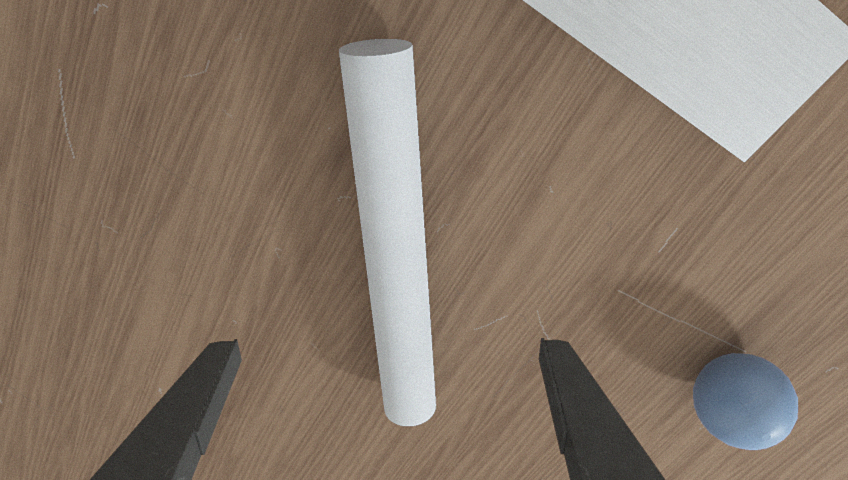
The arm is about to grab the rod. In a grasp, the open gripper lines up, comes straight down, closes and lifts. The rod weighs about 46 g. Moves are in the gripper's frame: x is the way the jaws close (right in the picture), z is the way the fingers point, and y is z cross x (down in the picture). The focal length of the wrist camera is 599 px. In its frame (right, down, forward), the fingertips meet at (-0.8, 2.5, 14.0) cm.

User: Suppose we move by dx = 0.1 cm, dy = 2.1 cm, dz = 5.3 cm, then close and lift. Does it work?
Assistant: No.

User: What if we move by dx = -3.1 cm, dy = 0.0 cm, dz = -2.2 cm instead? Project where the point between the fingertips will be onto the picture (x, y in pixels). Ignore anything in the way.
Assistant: (231, 423)

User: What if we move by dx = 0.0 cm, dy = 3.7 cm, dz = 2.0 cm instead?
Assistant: (398, 399)
